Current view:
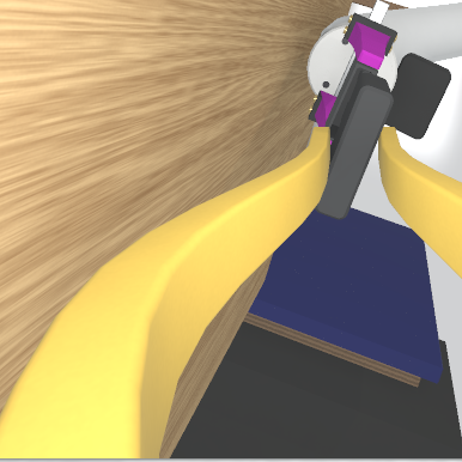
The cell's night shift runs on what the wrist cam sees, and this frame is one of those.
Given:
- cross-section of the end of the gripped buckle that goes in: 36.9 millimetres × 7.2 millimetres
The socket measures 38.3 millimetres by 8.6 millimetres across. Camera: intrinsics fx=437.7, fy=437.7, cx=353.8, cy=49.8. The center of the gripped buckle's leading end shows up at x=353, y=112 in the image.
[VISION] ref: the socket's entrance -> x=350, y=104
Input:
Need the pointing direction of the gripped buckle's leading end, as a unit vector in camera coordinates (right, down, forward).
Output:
[0.00, -0.14, 0.99]

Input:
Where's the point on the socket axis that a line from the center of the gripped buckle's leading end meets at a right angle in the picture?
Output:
x=349, y=136

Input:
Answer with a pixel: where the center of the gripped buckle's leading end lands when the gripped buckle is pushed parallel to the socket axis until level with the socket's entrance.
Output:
x=353, y=86

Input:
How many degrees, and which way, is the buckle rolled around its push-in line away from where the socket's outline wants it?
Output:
2.7° counterclockwise.

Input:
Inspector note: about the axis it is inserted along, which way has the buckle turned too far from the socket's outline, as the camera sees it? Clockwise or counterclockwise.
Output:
counterclockwise

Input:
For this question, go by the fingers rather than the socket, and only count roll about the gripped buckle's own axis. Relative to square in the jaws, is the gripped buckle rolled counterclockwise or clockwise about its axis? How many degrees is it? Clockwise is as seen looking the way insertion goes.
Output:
clockwise, 21.3°

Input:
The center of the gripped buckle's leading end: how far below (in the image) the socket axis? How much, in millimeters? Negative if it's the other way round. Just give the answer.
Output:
-9.5

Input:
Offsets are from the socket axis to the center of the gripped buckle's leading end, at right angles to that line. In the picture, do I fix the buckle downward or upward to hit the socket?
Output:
Fix it downward in the picture.

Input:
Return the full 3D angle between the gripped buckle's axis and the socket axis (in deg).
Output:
0.0°
